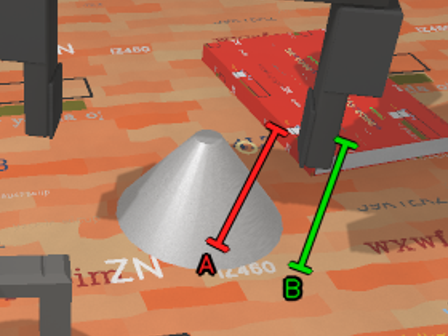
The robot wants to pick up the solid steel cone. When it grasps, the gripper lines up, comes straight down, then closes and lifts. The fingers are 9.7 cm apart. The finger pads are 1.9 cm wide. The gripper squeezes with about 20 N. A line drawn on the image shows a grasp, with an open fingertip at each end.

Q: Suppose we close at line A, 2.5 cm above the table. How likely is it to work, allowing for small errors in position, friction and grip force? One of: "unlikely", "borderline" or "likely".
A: unlikely
